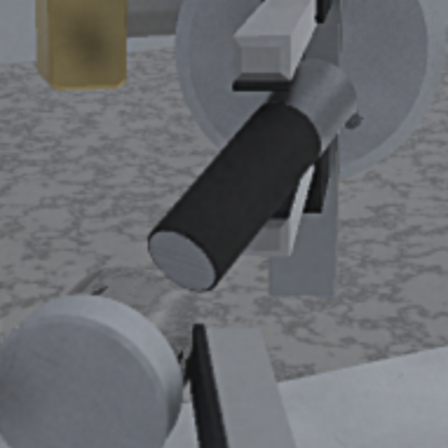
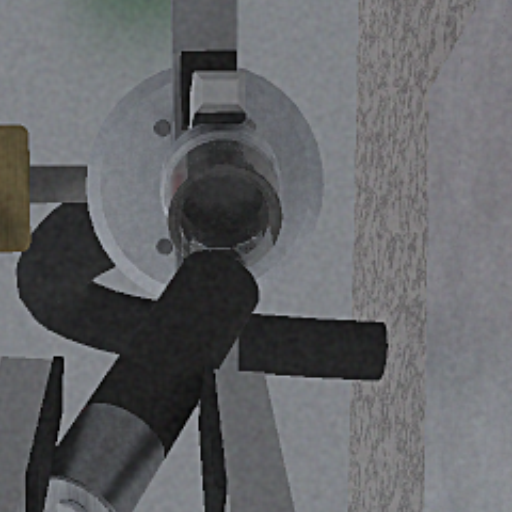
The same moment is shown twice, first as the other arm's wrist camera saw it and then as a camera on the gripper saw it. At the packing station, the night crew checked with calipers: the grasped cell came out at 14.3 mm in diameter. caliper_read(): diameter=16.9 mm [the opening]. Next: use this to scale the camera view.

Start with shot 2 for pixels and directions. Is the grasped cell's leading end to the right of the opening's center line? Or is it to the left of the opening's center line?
Left
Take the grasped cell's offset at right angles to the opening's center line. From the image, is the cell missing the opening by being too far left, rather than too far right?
Yes
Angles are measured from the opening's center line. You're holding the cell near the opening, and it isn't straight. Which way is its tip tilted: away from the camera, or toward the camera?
toward
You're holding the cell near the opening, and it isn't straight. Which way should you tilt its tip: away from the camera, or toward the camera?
away
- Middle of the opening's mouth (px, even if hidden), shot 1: (130, 336)
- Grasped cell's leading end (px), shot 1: (181, 261)
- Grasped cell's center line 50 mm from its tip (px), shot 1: (323, 89)
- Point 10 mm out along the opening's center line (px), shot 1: (149, 311)
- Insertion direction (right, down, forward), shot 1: [-0.28, 0.39, -0.88]
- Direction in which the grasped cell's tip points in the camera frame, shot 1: [-0.55, 0.68, -0.48]
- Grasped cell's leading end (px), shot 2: (220, 282)
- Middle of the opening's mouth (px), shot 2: (225, 220)
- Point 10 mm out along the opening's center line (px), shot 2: (227, 240)
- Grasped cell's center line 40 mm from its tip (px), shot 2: (108, 457)
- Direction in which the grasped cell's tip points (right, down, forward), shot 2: [0.44, -0.72, 0.54]
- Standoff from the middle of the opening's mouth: 28.2 mm
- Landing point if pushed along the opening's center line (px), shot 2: (214, 221)
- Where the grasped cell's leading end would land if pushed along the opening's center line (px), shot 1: (130, 323)
